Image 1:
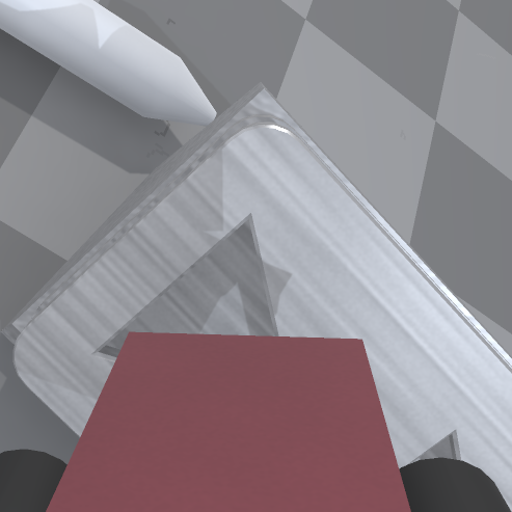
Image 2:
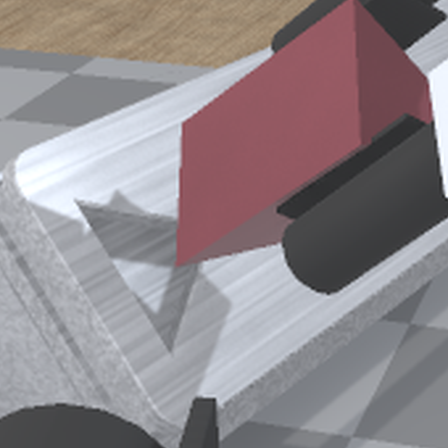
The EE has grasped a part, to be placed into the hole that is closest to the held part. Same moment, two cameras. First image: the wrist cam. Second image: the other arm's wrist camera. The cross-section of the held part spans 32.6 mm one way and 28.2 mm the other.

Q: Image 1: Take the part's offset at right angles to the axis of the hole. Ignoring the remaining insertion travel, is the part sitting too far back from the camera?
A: Yes.
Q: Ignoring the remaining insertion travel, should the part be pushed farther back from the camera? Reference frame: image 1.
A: No.
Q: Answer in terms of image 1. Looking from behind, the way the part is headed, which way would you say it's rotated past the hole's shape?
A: Clockwise.
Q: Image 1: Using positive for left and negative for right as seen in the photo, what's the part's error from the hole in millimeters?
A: -5 mm
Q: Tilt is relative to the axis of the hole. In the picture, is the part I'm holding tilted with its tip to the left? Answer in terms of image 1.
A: No
